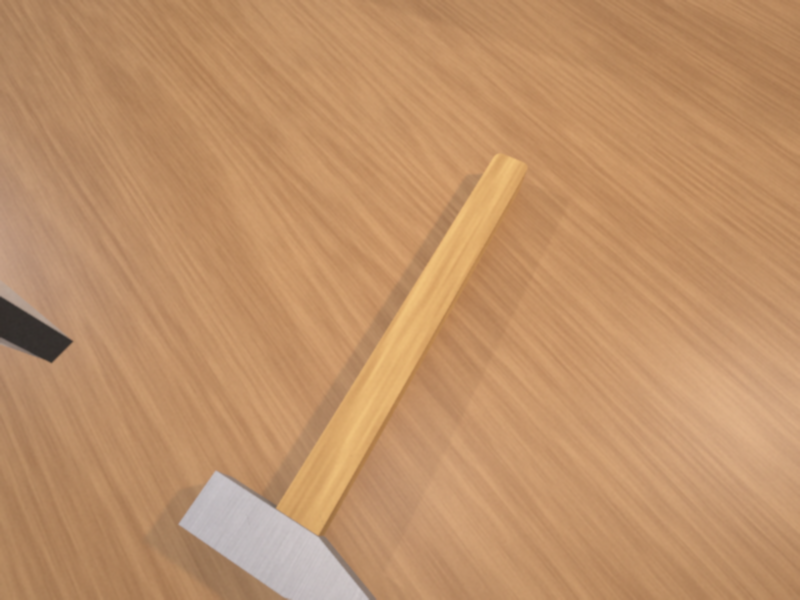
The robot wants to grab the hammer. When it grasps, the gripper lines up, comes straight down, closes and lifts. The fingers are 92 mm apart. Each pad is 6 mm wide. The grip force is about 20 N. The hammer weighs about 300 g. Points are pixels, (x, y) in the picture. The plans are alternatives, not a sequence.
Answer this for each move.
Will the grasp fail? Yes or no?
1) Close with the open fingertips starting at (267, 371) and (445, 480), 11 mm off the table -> No
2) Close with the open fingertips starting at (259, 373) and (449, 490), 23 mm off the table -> Yes
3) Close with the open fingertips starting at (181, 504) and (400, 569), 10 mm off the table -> No
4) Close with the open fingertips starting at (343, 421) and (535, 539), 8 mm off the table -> Yes
